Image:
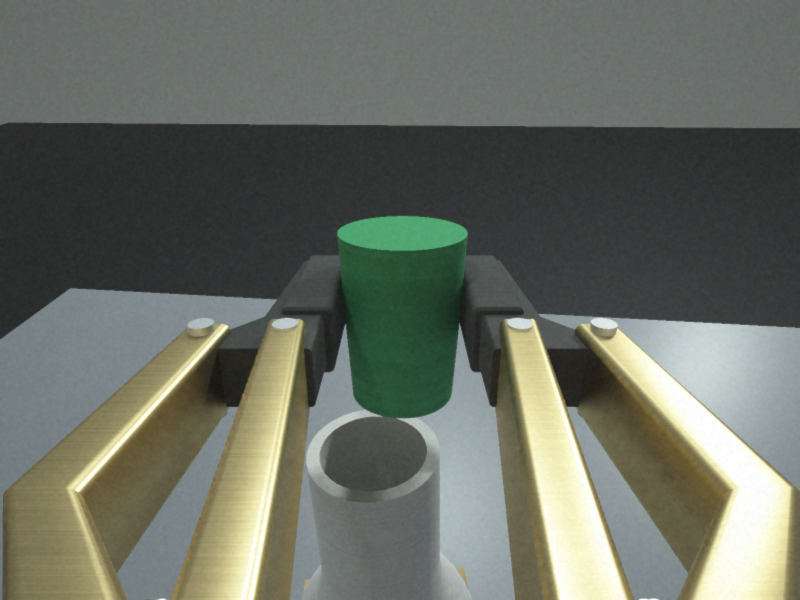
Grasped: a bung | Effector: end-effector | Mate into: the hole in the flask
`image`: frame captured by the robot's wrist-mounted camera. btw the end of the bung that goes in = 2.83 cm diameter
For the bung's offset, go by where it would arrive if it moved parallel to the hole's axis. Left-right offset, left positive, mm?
-8.6 mm
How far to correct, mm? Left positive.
8.6 mm
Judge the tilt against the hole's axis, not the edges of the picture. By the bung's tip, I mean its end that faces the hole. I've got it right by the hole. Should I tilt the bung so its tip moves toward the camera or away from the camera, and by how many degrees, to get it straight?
Tip away from the camera, 3°
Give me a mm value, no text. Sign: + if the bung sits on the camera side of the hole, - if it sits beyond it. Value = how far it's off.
-2.7
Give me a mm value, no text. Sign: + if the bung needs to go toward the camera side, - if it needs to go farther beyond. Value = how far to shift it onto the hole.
2.7
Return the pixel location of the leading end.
(402,389)
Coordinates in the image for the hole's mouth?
(373,450)
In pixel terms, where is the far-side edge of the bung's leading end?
(399,364)
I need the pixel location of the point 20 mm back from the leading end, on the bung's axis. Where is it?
(402,319)
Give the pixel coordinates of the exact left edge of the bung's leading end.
(353,390)
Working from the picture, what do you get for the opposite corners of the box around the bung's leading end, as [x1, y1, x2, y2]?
[353, 364, 451, 418]
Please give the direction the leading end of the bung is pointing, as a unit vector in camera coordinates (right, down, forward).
[0.00, 0.93, 0.38]
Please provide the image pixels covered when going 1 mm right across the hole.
3.7
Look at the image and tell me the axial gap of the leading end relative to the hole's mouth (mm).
17.4 mm
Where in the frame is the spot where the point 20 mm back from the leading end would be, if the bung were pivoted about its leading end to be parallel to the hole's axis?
(399,322)
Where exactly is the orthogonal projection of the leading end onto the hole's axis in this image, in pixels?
(369,397)
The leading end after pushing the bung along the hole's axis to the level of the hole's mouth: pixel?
(404,441)
